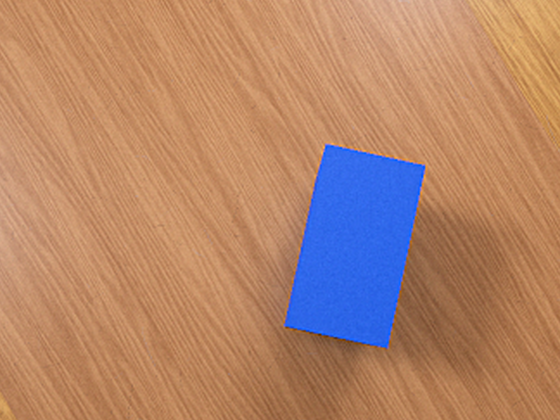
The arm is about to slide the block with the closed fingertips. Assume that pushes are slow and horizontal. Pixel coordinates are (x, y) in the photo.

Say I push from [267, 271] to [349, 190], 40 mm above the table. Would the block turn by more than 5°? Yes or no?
Yes
